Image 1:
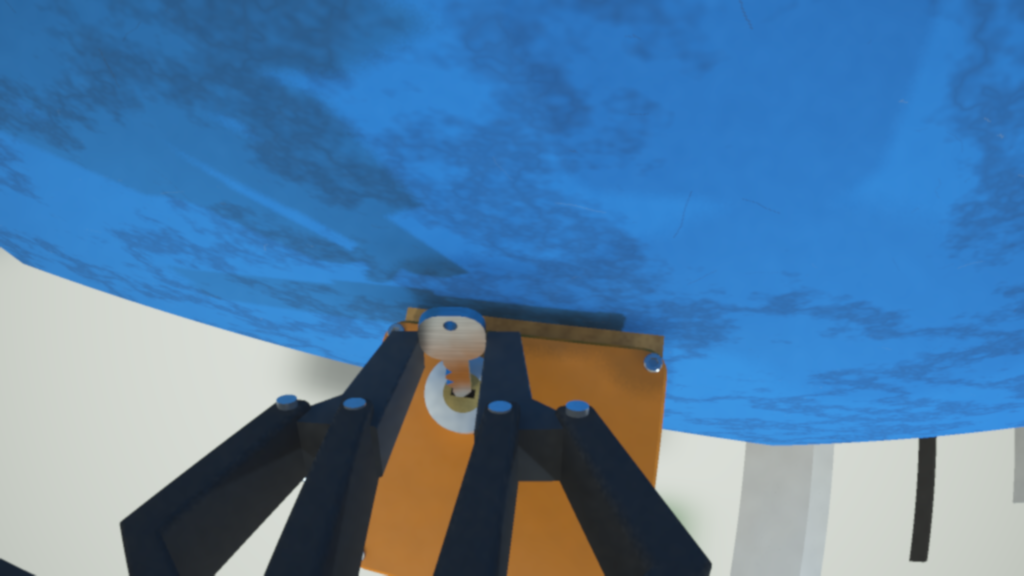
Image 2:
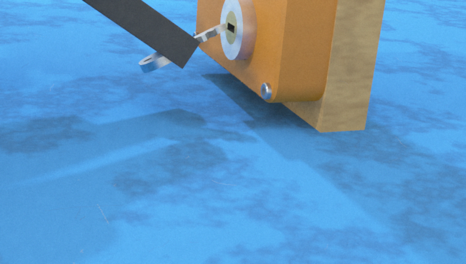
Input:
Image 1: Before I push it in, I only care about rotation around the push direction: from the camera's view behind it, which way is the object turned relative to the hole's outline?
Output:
Counterclockwise
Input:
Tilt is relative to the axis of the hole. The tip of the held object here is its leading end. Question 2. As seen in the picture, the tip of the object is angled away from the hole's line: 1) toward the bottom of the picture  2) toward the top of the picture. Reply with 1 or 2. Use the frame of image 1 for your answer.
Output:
1
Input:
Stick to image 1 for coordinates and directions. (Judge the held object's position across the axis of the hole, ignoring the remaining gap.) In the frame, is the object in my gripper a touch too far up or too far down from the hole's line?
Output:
down
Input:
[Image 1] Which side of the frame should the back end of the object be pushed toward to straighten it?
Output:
Left
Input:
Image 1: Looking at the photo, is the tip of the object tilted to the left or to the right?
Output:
To the left.
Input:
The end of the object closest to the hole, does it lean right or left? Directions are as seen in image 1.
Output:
It leans left.
